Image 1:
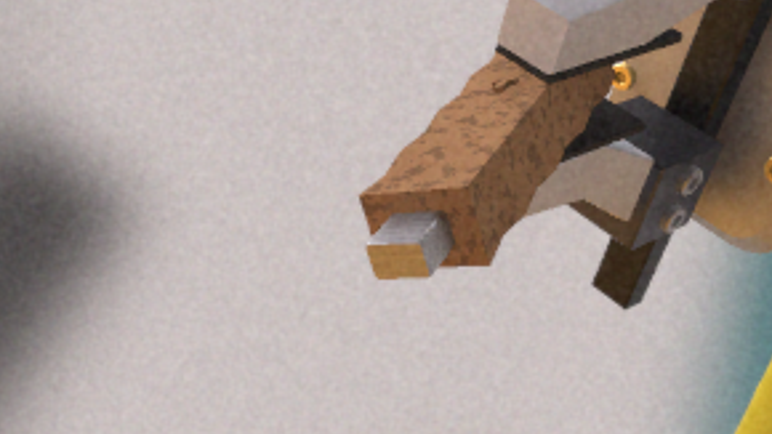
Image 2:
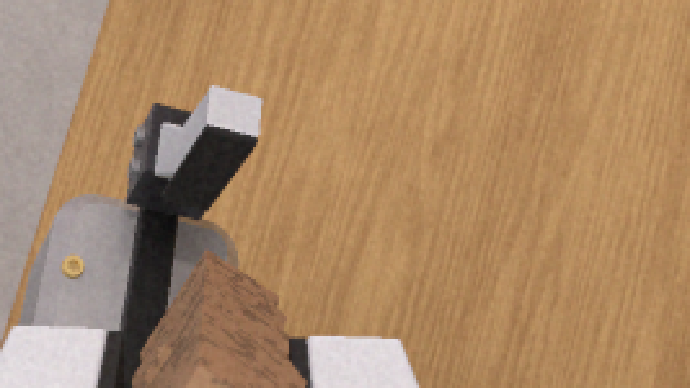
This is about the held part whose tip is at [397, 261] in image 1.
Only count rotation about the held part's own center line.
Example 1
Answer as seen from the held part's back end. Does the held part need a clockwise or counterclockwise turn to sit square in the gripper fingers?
Counterclockwise
